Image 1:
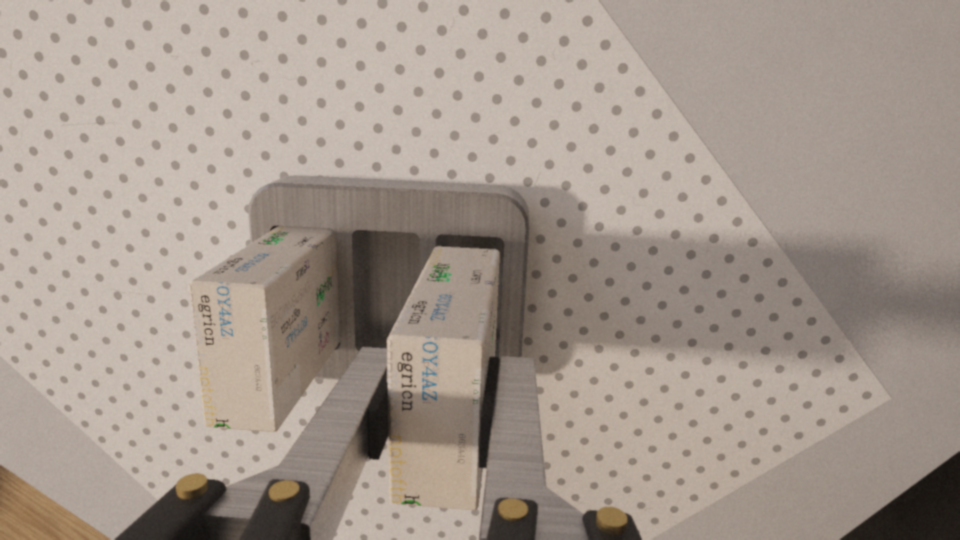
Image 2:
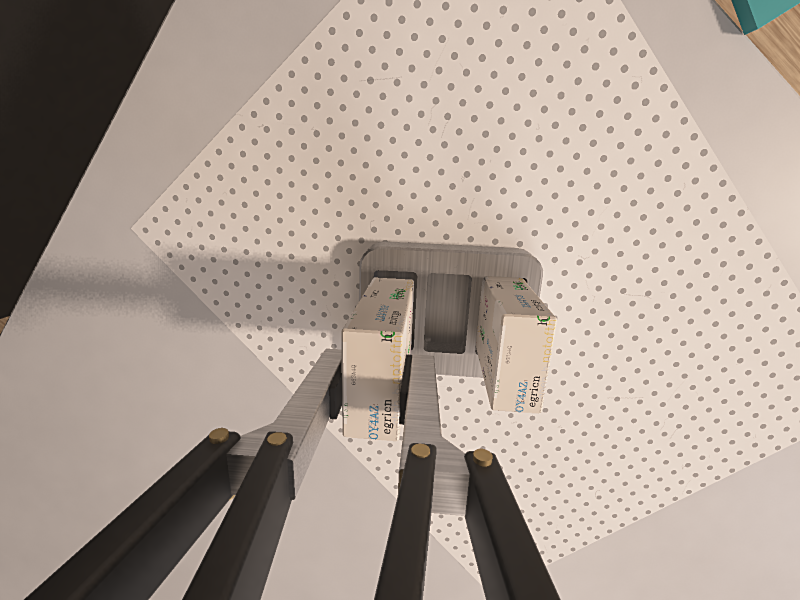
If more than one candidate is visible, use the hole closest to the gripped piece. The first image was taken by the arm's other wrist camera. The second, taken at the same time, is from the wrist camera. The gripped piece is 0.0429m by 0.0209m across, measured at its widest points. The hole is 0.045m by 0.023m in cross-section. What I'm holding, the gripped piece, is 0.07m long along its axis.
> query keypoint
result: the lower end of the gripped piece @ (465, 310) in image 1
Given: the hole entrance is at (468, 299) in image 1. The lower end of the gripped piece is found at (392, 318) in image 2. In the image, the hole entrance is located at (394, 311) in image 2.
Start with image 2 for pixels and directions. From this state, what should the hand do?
It's lined up and straight, so slide it straight in.
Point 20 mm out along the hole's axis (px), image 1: (461, 321)
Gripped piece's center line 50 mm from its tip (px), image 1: (445, 383)
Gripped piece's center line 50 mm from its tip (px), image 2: (379, 362)
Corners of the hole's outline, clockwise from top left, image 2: (373, 269), (417, 272), (413, 350), (372, 348)
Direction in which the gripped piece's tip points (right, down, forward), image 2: [0.09, -0.30, 0.95]
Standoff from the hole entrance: 10.7 mm
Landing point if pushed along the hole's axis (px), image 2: (394, 311)
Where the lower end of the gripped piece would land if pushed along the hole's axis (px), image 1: (468, 299)
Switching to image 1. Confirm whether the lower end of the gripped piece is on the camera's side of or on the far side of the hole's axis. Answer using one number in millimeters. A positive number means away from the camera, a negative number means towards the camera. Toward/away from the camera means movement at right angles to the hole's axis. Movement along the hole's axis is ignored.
0.0
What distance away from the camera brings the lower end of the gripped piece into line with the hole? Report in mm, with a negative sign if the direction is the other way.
0.0
